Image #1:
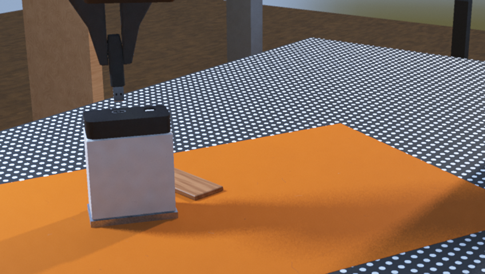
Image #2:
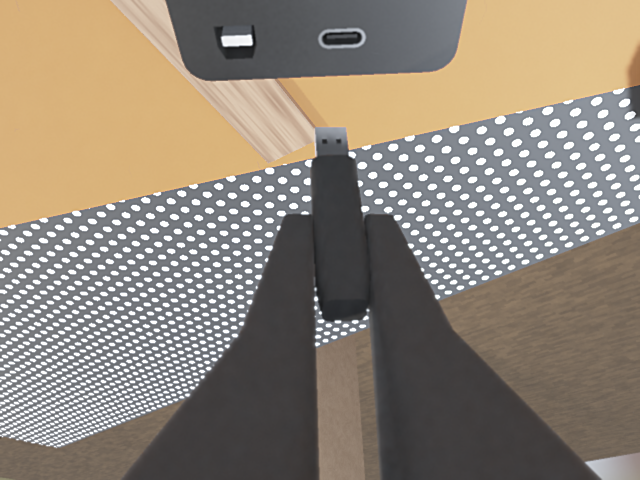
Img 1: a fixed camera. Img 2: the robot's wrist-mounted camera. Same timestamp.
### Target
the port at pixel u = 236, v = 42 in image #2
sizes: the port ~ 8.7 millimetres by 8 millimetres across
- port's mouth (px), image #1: x=149, y=109
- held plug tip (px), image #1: x=119, y=100
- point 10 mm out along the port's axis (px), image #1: x=148, y=96
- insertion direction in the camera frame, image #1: [0.01, 0.95, 0.32]
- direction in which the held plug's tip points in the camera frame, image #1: [0.03, 0.94, 0.33]
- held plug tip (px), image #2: x=329, y=137
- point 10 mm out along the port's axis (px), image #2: x=232, y=69
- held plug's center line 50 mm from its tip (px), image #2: x=344, y=304
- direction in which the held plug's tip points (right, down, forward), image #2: [-0.05, -0.79, 0.62]
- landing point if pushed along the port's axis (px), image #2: x=329, y=133
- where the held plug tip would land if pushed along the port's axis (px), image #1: x=119, y=101
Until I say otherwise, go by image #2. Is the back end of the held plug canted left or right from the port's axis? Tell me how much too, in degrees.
right, 1°
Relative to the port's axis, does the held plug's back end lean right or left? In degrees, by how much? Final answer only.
right, 1°
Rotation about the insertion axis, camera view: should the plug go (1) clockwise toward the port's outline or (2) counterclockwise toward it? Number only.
2
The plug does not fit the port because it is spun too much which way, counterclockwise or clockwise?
clockwise
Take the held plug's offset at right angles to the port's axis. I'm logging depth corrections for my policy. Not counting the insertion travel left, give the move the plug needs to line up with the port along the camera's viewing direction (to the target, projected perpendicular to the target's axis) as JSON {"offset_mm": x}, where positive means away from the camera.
{"offset_mm": -24.7}
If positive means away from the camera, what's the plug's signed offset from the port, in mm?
+24.7 mm
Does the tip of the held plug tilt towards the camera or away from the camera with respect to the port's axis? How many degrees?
away, 1°
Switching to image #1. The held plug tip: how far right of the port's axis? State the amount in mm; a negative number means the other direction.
-22.8
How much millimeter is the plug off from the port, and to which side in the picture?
22.8 mm to the left
